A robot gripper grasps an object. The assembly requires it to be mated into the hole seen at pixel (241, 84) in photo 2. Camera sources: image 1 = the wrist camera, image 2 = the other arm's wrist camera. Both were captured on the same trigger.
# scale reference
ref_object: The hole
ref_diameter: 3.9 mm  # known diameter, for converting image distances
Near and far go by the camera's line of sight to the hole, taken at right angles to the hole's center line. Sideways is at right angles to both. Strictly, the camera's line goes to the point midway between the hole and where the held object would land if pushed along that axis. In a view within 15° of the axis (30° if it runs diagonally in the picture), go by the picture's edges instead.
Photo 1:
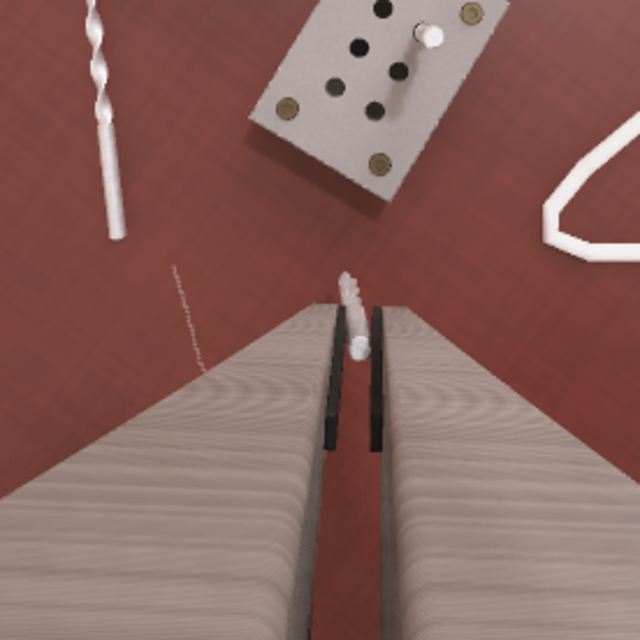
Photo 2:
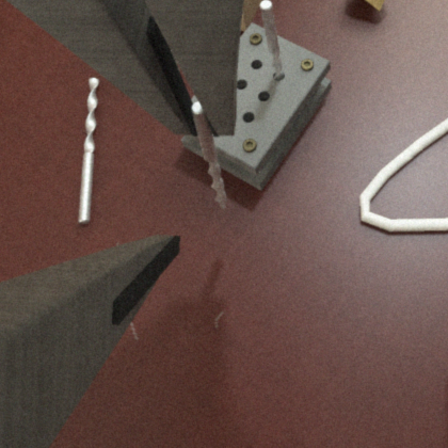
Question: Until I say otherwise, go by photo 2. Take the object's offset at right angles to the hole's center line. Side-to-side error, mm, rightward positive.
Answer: -17.3 mm
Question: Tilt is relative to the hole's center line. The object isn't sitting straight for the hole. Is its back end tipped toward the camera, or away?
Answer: Away
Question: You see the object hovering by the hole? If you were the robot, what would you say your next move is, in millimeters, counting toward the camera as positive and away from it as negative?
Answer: -39.2 mm
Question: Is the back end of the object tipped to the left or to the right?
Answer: right
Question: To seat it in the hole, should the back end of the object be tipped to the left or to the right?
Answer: left
